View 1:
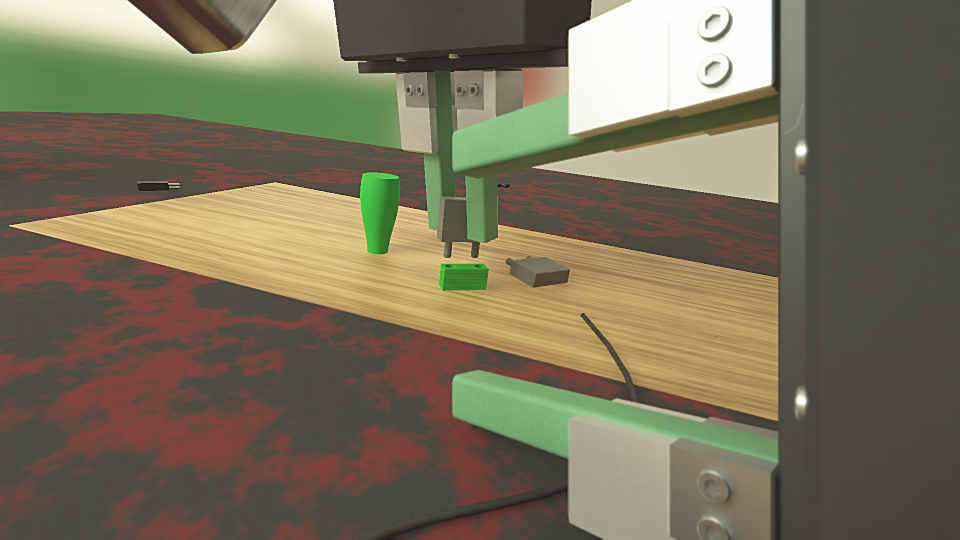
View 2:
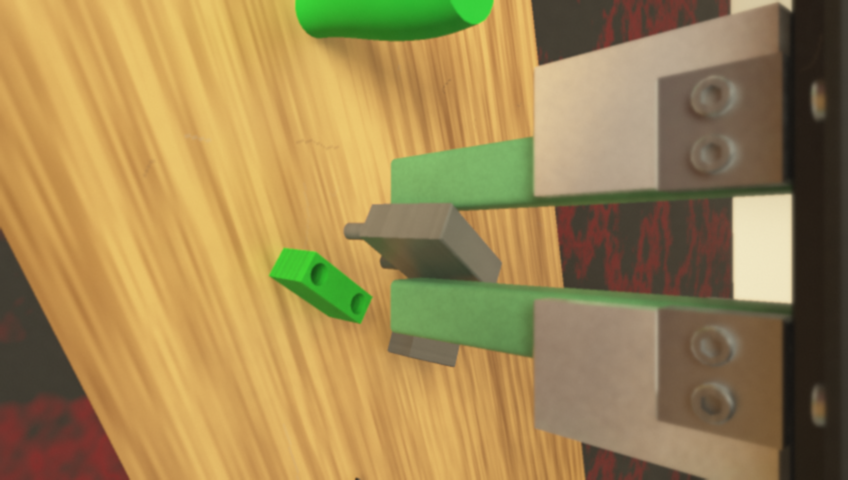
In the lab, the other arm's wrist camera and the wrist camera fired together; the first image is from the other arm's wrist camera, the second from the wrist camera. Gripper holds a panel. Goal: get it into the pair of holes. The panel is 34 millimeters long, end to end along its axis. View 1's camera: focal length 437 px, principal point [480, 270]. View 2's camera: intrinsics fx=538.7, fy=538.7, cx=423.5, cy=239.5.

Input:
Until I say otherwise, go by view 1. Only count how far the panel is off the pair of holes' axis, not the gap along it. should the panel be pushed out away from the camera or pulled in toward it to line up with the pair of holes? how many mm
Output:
pulled in toward the camera, 14 mm
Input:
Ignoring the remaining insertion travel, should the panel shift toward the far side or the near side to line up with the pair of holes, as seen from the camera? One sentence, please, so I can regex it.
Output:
It should shift toward the near side.
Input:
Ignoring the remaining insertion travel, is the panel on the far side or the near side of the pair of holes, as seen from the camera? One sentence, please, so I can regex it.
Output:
It is on the far side.
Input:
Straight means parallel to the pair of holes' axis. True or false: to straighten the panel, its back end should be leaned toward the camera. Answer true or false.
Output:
true
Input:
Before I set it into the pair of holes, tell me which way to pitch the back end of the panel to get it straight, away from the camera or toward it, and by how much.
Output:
Toward the camera by 2.5°
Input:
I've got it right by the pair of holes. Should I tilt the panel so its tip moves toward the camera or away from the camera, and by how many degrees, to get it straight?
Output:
Tip away from the camera, 2.5°
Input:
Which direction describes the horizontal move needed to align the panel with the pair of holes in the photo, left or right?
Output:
Right
